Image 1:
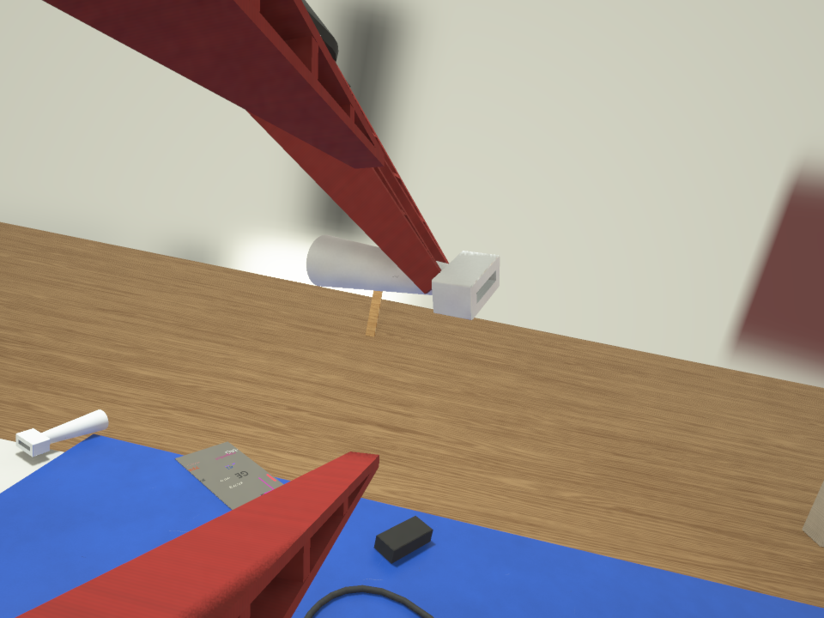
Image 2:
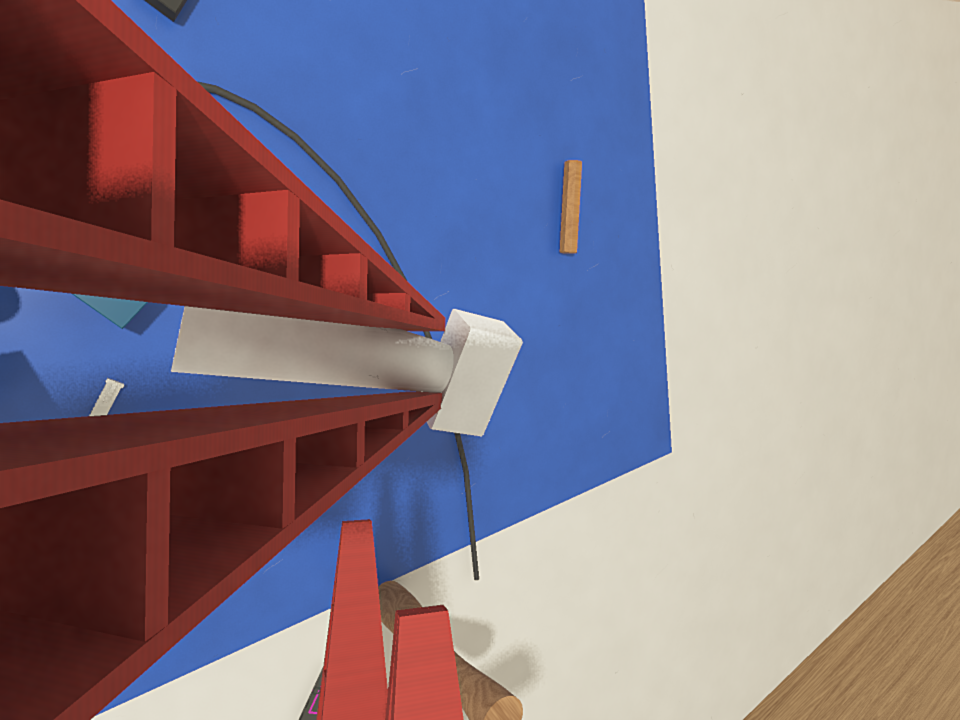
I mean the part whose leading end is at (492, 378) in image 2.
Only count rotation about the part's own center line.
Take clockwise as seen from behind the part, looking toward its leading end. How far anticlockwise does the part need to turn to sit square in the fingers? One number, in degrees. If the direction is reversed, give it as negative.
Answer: 26
